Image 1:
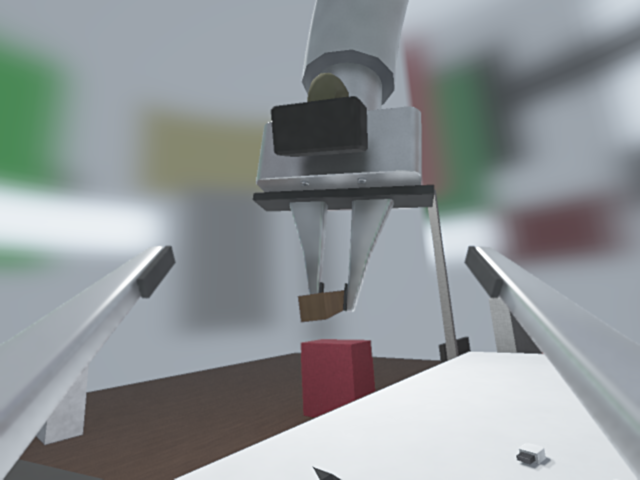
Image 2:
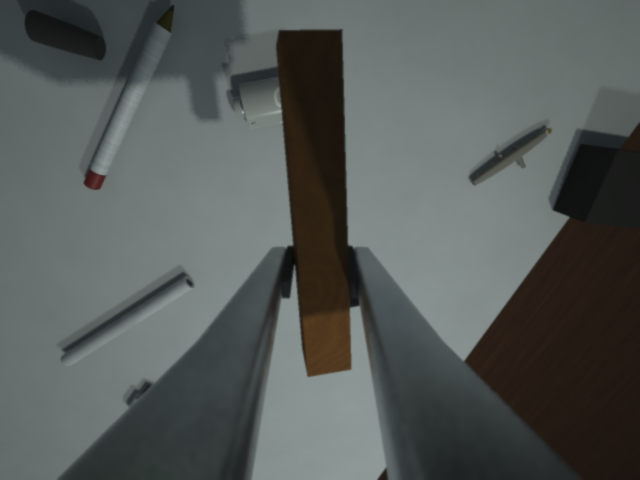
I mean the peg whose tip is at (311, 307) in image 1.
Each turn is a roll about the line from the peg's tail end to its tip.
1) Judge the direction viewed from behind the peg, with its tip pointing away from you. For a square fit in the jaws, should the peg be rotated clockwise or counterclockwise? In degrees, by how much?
Counterclockwise, 10°

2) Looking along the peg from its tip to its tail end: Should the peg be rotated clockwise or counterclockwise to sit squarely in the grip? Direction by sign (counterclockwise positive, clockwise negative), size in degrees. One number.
-10
